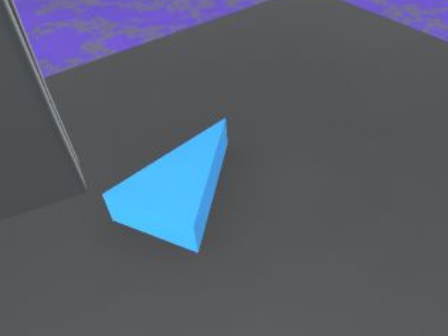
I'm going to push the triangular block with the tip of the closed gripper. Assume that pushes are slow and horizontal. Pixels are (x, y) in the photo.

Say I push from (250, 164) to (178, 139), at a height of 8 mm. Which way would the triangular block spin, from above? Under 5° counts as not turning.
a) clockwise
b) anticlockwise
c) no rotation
b
